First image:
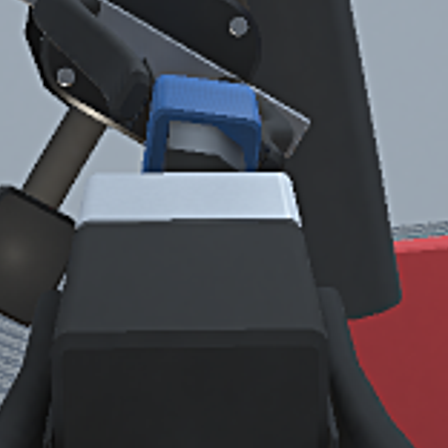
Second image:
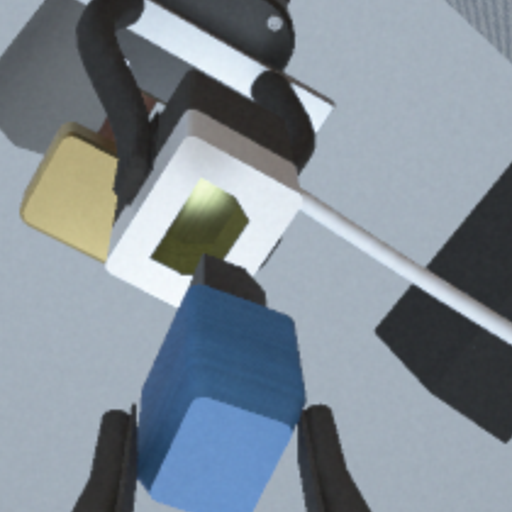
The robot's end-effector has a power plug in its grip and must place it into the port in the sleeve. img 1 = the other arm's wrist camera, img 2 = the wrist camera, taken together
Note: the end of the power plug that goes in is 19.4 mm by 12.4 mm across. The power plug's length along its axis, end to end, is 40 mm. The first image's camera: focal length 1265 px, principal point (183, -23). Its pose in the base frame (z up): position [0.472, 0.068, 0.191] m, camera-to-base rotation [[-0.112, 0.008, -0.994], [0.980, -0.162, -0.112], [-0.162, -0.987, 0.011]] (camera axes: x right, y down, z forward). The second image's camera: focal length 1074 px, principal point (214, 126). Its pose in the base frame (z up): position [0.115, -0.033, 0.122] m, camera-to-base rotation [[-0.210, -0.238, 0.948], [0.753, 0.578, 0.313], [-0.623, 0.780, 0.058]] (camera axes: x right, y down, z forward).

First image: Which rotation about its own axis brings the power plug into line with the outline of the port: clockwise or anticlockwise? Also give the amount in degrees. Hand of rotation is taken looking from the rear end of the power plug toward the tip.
clockwise, 9°
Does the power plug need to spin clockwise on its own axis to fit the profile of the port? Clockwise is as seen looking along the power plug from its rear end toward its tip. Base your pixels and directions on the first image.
yes
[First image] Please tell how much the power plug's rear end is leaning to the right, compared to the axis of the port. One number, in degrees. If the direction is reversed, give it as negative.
0
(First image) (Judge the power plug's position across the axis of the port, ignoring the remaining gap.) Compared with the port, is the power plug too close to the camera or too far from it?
Too far
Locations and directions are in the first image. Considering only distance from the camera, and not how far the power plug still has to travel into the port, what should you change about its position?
Move it closer to the camera
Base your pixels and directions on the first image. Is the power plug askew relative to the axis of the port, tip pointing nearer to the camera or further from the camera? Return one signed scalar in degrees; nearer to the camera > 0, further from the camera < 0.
0
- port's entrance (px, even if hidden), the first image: (189, 294)
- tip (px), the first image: (199, 213)
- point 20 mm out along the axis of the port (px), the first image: (188, 232)
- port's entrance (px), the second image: (203, 233)
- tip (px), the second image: (215, 311)
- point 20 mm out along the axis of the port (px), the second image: (203, 284)
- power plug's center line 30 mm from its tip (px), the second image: (219, 419)
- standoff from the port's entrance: 29.4 mm
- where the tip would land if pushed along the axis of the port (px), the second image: (213, 234)
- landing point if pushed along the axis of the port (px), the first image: (203, 301)
